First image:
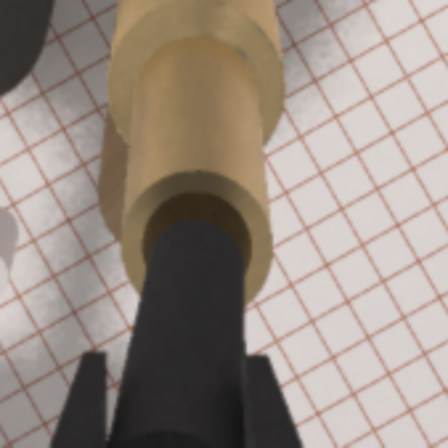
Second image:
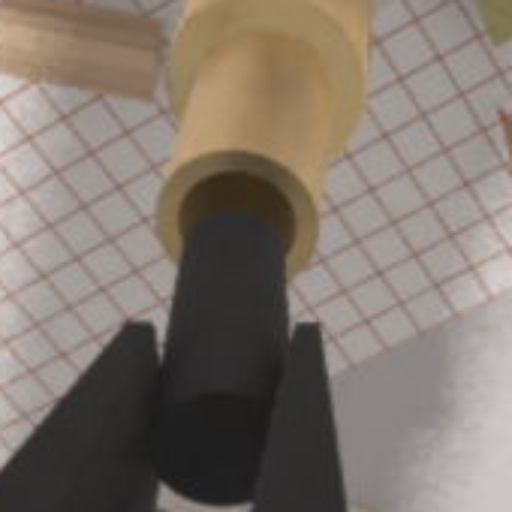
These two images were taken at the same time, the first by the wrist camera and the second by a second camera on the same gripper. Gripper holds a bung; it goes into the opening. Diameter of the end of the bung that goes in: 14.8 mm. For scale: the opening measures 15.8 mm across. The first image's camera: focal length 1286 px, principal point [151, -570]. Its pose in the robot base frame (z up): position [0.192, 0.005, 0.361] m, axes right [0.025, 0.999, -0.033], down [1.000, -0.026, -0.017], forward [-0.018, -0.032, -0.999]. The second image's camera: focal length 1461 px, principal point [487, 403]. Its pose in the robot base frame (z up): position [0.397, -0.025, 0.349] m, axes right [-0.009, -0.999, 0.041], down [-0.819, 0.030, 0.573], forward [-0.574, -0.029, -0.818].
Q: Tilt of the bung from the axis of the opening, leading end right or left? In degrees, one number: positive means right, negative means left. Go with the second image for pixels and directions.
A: -4

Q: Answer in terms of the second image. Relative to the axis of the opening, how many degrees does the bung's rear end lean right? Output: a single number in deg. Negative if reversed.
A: 4

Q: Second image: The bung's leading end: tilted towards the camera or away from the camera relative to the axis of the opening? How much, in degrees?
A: 0 degrees

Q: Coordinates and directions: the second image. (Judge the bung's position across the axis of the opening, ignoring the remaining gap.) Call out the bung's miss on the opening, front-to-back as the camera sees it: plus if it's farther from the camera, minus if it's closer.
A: +1.0 mm

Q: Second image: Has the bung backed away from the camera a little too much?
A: Yes

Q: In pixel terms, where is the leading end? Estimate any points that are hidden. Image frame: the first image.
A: [196, 268]

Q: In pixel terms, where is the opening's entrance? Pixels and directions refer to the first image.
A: [196, 247]

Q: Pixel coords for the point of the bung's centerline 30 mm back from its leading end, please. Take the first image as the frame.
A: [178, 429]

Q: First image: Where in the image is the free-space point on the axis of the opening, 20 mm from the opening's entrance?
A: [197, 344]

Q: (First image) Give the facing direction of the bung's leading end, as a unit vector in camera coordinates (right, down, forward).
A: [0.10, 0.04, 0.99]

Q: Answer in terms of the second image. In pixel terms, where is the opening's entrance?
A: [237, 224]

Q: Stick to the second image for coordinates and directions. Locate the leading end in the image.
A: [233, 256]

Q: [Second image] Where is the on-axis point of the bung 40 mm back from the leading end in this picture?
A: [222, 444]

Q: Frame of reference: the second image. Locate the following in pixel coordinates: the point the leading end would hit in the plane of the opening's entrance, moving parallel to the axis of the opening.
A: [238, 232]

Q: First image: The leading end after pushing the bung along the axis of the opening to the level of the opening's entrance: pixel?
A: [196, 239]

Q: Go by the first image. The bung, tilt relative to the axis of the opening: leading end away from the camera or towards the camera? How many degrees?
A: Away, 1 degree
